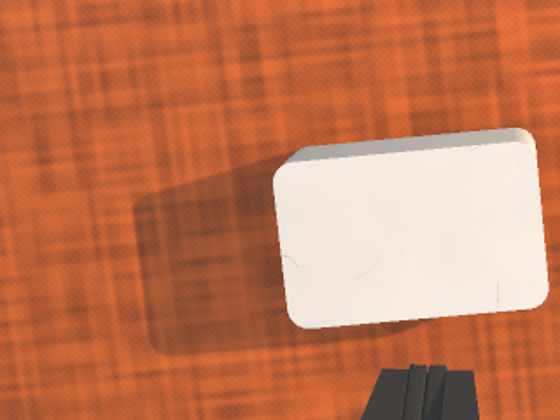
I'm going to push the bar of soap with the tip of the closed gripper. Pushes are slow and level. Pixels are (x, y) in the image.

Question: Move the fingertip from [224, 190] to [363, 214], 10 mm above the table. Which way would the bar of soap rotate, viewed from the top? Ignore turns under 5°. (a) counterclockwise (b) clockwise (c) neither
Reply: c
